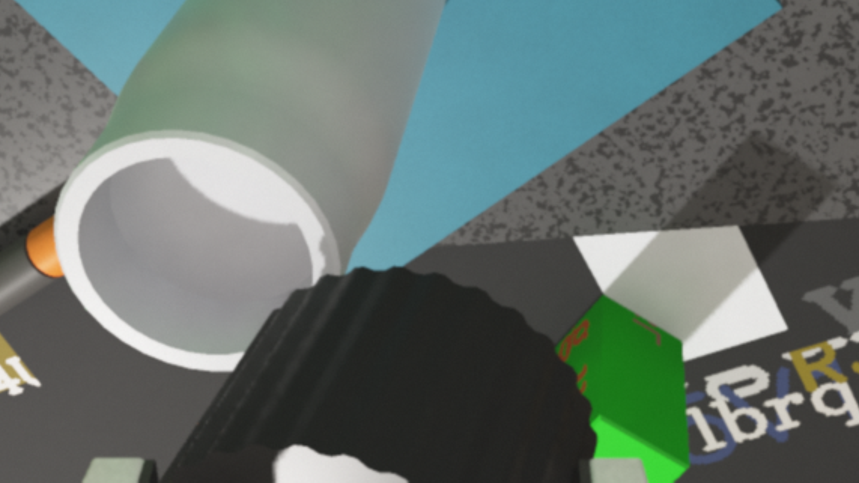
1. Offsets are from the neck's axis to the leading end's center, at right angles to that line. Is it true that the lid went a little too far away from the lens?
Yes
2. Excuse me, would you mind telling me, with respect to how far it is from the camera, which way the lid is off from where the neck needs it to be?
Too far from the camera
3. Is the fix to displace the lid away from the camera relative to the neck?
No
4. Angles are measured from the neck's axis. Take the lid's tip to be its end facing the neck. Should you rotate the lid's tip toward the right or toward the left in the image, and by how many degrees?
Toward the left, 8°
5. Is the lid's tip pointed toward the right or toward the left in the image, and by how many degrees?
Toward the right, 8°
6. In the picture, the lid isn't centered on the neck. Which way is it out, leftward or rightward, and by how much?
Rightward, 28.9 mm
